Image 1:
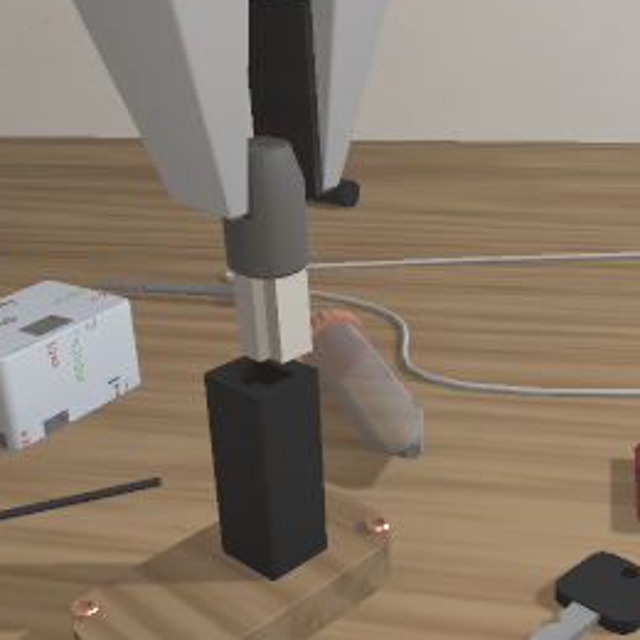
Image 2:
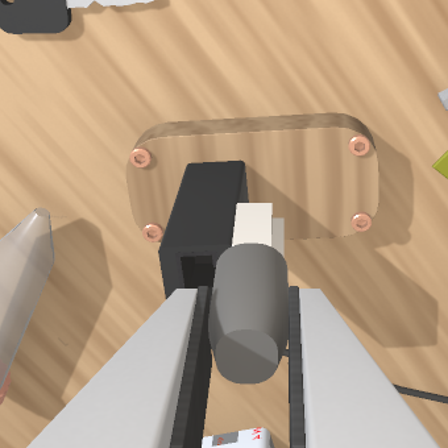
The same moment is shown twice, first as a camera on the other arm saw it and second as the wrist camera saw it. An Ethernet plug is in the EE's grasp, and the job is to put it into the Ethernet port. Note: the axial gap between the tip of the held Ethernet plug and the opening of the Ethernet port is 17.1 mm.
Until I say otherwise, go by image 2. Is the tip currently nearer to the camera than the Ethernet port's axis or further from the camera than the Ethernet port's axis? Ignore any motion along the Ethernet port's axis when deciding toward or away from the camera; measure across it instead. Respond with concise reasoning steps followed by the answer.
Image 2: tip at (254, 228), Ethernet port at (199, 278)
Image 1: tip at (275, 348), Ethernet port at (261, 371)
Let g be the gap along the axis, d the offset away from image 2's camera, and s the offset to the right in image 2
s ≈ 9.8 mm
In image 2 it looks -11.1 mm out along the axis: 0.59 g + 0.8 d - 0.04 s = -11.1
In image 1 it looks 3.8 mm out along the axis: 0.91 g + 0.38 d - 0.19 s = 3.8
Solving: g = 17.1 mm, d = -26.0 mm
Final answer: nearer

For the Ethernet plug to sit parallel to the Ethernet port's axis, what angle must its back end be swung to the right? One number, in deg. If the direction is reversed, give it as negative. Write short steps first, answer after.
Tip at (254, 228)
30 mm back along its center line: (248, 334)
If it were straight, that would be at (244, 333)
The difference has a component of 3.7 px to the right
At about 6.62 px/mm, that's 3.7 / 6.62 = 0.6 mm
Its back end leans asin(0.6 / 30) = 1° that way, so its tip points to the left
Final answer: -1
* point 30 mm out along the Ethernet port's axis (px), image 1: (249, 228)
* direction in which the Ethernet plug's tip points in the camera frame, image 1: [0.06, 0.88, 0.46]
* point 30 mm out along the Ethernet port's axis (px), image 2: (178, 373)
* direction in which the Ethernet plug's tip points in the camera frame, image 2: [0.00, -0.38, 0.93]
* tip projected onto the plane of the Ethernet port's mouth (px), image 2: (259, 186)
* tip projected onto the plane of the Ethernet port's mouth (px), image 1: (282, 435)
